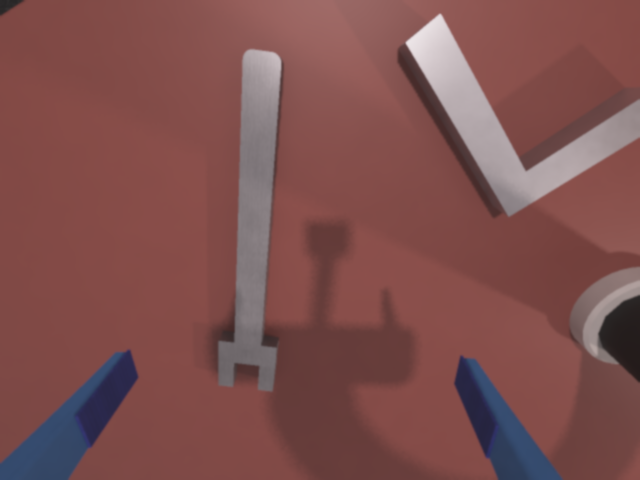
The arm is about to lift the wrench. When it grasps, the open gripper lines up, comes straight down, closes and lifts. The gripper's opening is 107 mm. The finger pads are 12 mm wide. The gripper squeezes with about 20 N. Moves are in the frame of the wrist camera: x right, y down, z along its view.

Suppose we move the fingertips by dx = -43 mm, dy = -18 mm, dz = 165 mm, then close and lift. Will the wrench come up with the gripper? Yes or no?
Yes

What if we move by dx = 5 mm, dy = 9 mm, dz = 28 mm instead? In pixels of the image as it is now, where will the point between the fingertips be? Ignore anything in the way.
(310, 361)

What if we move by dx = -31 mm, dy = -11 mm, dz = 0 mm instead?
(201, 332)
